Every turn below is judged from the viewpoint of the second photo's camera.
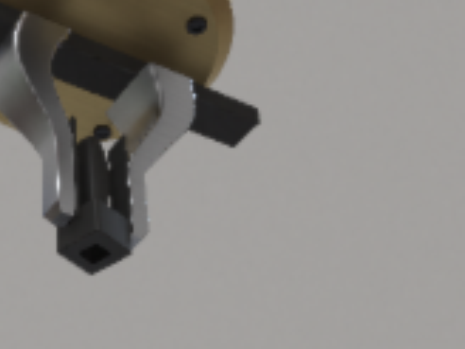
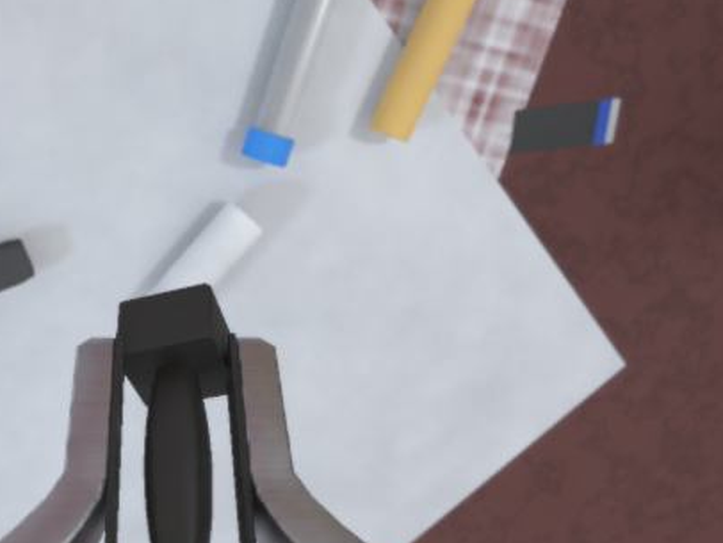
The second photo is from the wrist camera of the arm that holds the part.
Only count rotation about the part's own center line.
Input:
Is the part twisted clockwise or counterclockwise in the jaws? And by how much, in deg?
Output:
19° counterclockwise
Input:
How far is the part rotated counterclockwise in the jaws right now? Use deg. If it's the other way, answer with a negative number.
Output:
19
